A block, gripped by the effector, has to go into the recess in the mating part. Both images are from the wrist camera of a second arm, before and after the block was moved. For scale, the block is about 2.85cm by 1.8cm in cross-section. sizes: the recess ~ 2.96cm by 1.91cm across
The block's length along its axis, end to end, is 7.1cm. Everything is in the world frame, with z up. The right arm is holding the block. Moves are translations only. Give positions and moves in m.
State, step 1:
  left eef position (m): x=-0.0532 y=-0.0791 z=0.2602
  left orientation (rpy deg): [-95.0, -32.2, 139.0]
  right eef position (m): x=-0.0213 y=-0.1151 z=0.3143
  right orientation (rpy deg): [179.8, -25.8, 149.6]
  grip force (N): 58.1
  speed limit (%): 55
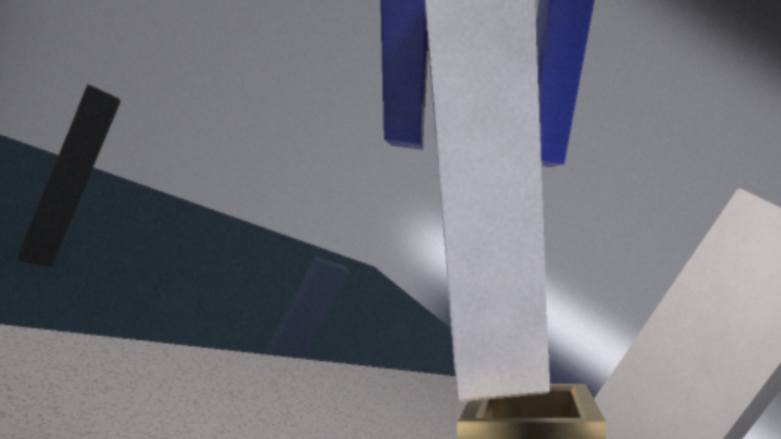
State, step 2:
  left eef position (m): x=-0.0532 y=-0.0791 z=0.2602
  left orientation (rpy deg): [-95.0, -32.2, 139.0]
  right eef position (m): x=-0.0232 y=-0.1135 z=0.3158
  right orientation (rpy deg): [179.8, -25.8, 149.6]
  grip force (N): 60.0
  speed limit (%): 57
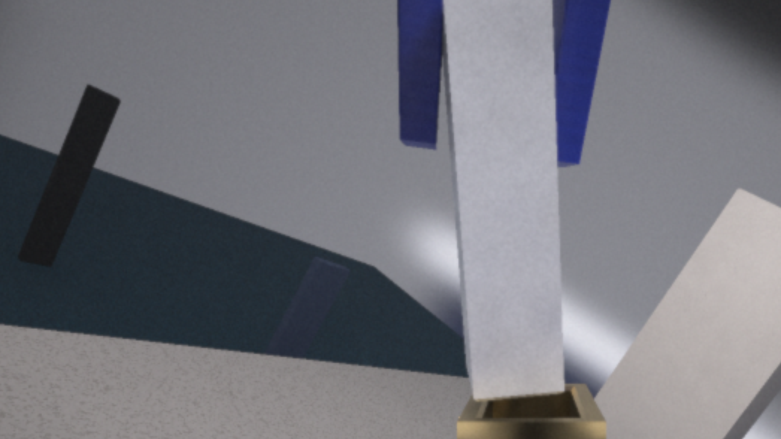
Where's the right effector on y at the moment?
-0.1135 m
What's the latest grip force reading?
60.0 N
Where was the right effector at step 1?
x=-0.0213 y=-0.1151 z=0.3143
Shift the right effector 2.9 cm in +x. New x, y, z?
x=0.0058 y=-0.1135 z=0.3158
